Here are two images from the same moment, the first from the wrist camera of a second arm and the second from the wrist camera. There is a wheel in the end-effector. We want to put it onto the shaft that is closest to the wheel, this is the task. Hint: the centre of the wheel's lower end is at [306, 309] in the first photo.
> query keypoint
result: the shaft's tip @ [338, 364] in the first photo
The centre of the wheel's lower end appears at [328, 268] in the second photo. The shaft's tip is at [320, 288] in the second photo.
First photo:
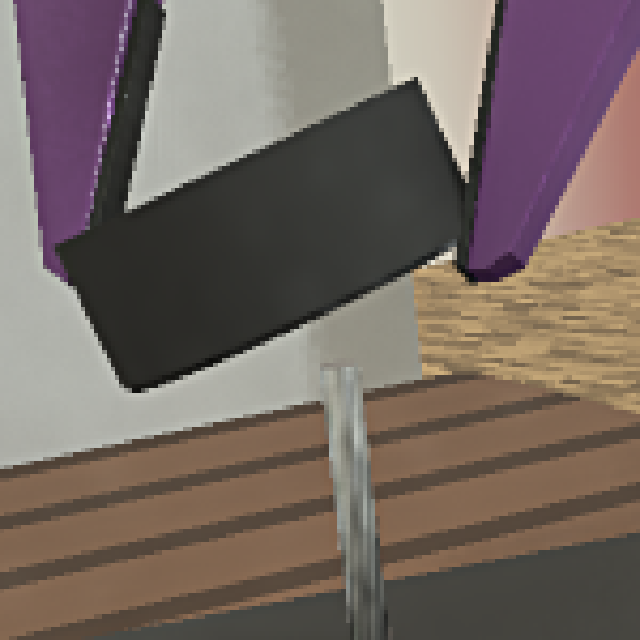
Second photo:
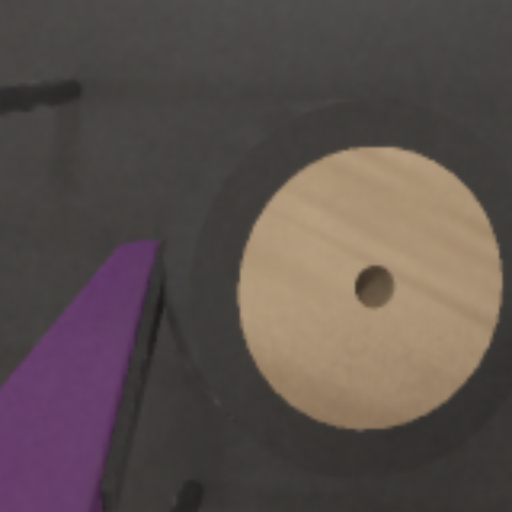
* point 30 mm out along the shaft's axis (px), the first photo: [304, 65]
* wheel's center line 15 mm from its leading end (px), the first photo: [240, 171]
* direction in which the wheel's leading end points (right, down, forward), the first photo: [0.42, 0.90, 0.14]
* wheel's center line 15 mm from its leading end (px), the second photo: [371, 285]
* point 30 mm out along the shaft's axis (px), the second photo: [309, 349]
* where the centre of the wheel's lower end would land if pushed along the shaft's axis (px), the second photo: [329, 258]
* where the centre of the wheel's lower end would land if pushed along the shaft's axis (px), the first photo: [313, 372]
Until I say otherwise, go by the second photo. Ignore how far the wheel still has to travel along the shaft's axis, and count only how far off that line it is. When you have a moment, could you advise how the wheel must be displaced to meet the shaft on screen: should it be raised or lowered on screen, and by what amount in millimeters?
Lowered, 4 mm
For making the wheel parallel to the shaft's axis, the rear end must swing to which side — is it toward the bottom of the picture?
yes
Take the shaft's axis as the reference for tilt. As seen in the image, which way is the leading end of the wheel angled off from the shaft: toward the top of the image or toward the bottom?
bottom
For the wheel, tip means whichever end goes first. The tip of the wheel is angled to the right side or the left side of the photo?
It is angled to the left side.
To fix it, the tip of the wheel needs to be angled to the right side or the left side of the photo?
It needs to be angled to the right side.
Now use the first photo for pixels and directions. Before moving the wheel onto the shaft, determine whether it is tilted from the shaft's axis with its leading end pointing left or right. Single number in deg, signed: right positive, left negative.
19
